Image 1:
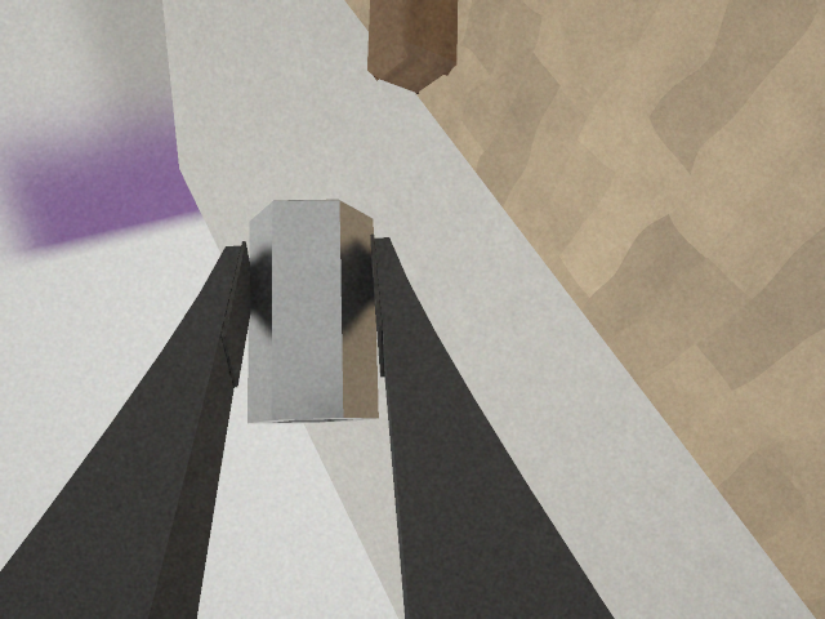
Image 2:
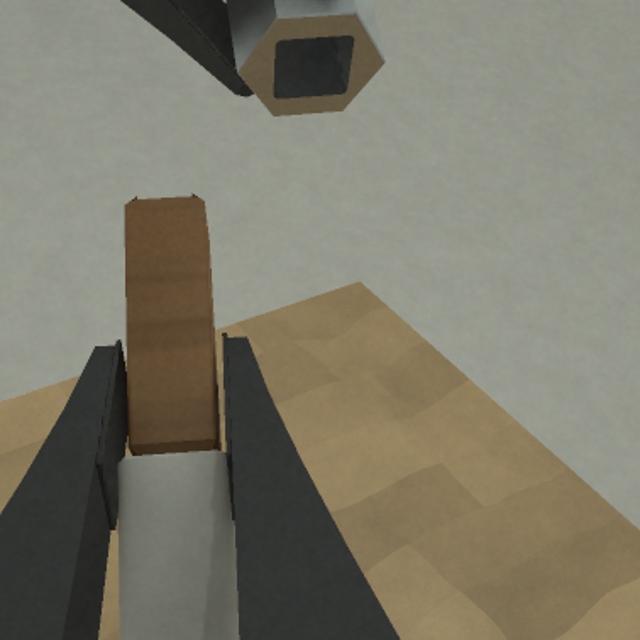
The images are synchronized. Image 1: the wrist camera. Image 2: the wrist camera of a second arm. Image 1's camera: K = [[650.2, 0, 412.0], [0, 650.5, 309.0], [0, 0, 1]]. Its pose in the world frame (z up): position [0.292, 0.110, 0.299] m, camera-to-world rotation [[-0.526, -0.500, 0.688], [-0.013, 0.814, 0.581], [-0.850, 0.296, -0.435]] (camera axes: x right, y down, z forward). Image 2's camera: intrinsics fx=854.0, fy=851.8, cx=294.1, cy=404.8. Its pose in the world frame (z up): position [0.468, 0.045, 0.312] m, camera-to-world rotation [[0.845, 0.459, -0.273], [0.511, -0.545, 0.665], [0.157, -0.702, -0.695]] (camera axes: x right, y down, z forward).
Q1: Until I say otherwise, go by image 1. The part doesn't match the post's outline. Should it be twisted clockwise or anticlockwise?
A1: clockwise
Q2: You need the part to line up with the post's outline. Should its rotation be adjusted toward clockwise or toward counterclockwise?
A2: It should be adjusted toward clockwise.
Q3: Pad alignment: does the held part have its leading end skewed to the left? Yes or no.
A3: No
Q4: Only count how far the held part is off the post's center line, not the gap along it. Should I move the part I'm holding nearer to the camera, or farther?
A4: I should move it nearer.
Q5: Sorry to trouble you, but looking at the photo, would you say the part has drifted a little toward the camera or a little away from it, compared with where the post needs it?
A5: away
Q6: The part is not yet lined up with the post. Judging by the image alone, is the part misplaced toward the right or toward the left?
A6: Toward the left
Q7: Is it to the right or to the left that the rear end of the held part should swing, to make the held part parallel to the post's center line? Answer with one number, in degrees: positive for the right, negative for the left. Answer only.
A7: -4
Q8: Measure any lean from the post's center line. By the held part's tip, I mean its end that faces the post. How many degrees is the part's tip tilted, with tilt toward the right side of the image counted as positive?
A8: -4°
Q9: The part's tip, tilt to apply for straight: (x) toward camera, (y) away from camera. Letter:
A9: x
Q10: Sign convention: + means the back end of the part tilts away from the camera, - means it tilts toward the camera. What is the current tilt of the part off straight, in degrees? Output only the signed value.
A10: -2
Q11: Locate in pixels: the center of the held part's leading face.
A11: x=311, y=218
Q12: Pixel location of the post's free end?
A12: x=411, y=76
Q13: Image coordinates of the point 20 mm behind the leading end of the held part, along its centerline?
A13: x=312, y=312
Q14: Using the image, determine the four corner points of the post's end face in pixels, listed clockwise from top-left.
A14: x=372, y=79, x=403, y=55, x=450, y=74, x=417, y=96
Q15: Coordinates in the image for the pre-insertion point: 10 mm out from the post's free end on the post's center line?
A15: x=409, y=126
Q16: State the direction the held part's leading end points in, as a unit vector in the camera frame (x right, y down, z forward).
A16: [-0.04, -0.98, 0.20]
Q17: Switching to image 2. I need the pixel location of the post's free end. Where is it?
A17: x=168, y=213
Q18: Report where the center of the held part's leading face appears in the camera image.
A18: x=312, y=68
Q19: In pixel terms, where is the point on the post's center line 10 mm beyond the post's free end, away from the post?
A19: x=166, y=163
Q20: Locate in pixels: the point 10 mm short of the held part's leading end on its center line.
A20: x=303, y=25
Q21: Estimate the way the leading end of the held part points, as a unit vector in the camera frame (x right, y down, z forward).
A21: [0.14, 0.91, -0.39]
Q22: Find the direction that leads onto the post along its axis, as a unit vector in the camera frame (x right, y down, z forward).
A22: [0.09, 0.93, -0.36]
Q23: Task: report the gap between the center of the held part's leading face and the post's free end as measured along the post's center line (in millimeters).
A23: 22.6
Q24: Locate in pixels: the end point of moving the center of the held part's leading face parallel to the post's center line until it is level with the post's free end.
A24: x=326, y=179
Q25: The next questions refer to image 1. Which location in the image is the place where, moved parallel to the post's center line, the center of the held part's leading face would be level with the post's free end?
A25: x=317, y=117
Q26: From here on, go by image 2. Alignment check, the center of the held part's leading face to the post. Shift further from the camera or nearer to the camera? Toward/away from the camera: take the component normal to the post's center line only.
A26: Further
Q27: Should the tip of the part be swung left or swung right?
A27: It should be swung left.
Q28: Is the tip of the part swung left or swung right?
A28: It's swung right.
